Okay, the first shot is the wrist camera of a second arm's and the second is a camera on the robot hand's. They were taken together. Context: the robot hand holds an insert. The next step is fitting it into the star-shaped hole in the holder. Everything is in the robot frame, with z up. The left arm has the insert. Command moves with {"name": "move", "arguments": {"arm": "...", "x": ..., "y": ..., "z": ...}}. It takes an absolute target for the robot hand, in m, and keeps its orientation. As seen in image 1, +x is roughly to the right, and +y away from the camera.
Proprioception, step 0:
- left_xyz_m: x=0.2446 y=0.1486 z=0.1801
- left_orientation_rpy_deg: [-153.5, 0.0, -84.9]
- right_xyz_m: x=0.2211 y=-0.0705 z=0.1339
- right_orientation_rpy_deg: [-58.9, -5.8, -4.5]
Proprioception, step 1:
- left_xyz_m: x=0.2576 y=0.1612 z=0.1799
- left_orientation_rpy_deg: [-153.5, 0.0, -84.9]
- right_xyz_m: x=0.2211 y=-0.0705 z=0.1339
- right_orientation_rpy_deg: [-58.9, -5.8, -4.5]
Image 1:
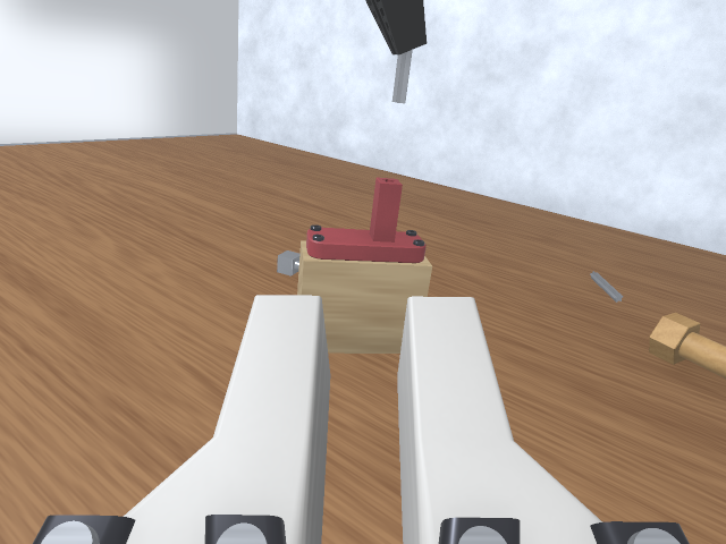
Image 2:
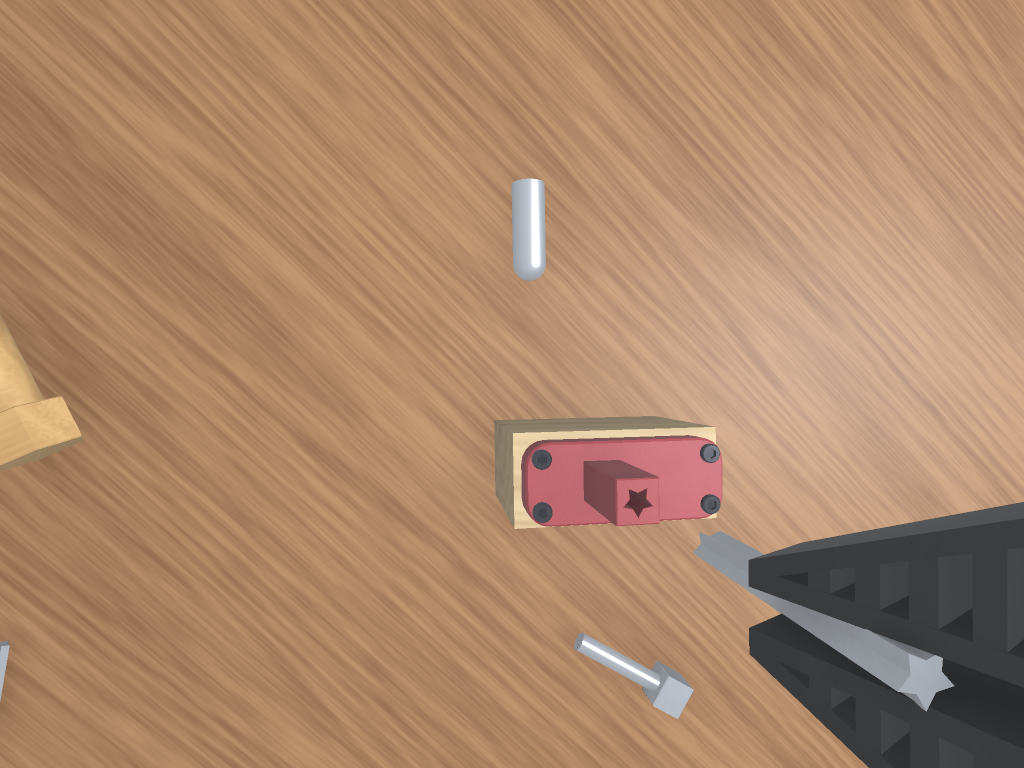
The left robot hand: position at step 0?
x=0.2446 y=0.1486 z=0.1801
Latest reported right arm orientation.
[-58.9, -5.8, -4.5]
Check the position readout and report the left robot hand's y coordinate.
0.1612 m
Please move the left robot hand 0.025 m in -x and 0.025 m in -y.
{"name": "move", "arguments": {"arm": "left", "x": 0.2326, "y": 0.1362, "z": 0.1799}}
